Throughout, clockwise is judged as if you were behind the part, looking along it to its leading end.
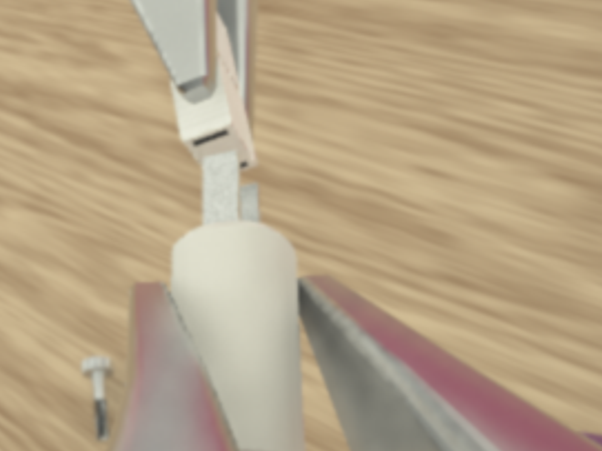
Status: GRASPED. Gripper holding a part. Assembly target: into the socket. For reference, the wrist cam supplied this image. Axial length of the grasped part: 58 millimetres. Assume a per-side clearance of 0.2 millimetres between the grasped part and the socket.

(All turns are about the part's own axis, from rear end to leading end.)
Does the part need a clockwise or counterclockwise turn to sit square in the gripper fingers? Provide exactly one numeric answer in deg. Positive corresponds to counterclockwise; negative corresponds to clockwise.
-29
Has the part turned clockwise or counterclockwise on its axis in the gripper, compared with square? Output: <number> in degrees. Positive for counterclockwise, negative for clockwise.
29
